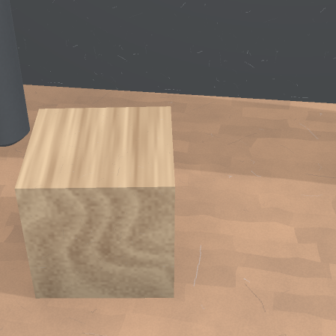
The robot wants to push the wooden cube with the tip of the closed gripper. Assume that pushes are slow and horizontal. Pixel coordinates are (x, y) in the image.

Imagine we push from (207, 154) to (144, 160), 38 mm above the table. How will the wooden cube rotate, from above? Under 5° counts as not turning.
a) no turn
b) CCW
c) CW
b
